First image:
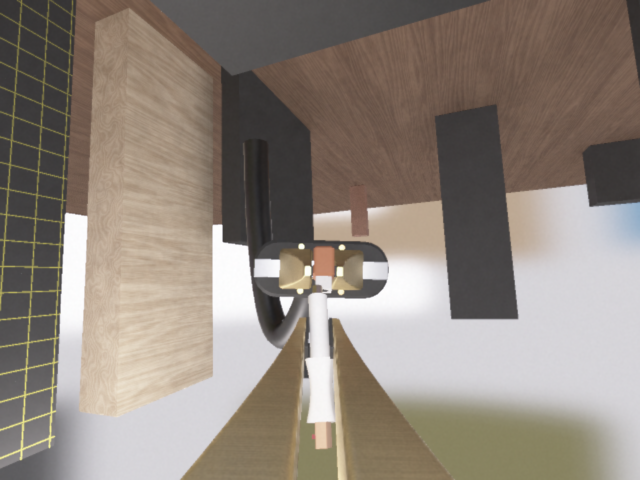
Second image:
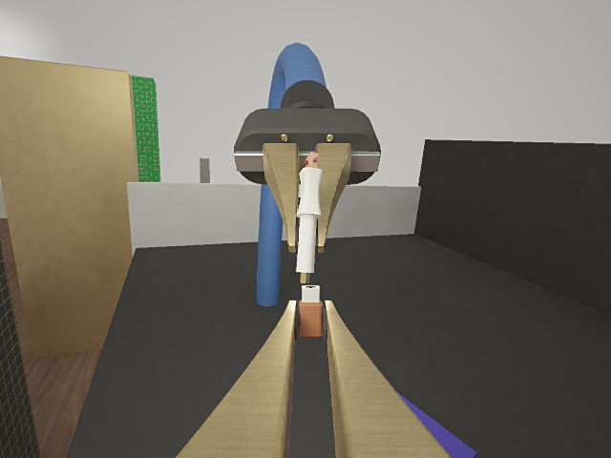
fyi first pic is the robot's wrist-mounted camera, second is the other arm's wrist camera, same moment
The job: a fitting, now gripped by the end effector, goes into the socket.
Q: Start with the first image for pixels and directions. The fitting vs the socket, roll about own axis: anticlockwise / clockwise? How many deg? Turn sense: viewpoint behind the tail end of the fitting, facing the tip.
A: Can't tell exactly from this view: somewhere between 13° clockwise and 31° anticlockwise. I'd look again from closer, or from another side.
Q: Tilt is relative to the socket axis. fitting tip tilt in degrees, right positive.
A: -4
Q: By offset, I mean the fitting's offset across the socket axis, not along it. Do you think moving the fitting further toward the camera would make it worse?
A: Yes
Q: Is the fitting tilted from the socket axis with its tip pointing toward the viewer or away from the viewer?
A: Away
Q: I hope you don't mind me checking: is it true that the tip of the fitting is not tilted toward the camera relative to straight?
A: Yes
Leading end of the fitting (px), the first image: (317, 286)
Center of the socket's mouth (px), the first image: (323, 290)
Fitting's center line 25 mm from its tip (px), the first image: (319, 335)
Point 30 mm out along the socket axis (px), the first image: (322, 349)
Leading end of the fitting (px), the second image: (304, 283)
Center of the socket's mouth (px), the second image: (310, 287)
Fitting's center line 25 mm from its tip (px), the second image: (307, 236)
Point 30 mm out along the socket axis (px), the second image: (310, 227)
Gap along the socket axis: 0 mm
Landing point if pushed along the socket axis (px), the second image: (304, 284)
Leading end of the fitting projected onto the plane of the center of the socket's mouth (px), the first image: (317, 285)
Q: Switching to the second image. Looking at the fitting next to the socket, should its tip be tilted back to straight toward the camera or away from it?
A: Its tip should be tilted back away from the camera.
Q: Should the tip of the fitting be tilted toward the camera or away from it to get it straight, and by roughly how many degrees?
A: Away from the camera, 7°
